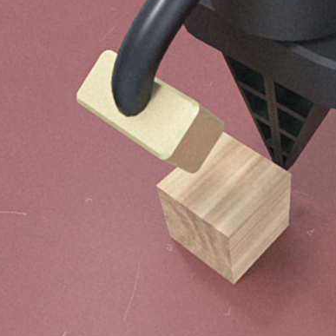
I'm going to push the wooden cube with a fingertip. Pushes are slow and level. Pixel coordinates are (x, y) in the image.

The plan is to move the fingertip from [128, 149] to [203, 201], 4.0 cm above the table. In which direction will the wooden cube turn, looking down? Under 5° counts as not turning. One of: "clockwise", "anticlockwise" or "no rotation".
anticlockwise

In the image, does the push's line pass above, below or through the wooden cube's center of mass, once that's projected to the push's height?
Below it

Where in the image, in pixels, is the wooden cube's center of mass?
[227, 206]
